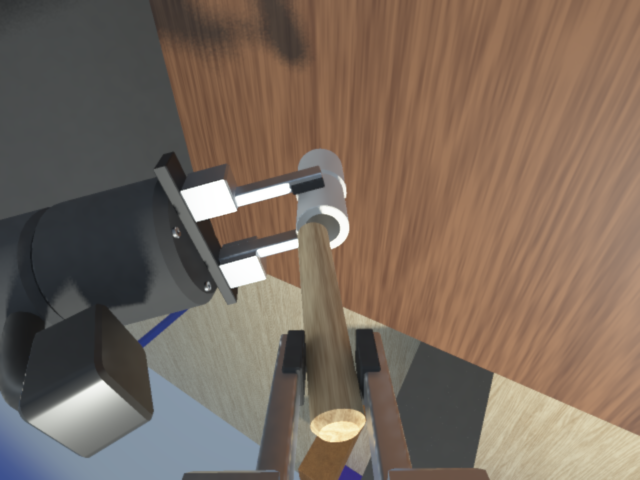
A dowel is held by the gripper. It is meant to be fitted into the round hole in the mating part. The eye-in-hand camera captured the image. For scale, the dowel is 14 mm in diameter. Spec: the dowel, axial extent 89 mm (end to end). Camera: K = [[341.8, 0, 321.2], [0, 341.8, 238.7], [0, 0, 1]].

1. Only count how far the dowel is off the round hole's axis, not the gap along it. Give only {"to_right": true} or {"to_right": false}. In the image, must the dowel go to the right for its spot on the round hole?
{"to_right": true}
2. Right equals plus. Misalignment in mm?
-4.7 mm
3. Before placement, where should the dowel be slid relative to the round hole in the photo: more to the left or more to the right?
It should be slid more to the right.
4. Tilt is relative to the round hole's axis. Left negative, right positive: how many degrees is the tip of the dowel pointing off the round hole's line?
-4°
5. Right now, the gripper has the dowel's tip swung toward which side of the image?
Left
